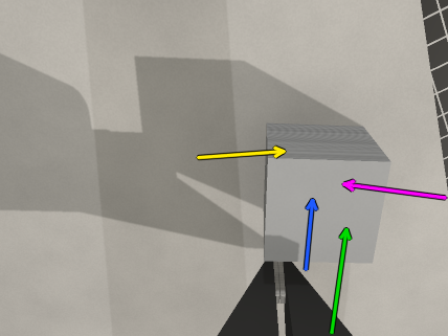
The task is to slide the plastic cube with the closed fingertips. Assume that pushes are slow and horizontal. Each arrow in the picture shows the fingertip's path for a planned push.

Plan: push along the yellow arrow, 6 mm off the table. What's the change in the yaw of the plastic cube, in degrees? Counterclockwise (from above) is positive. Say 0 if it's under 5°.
-7
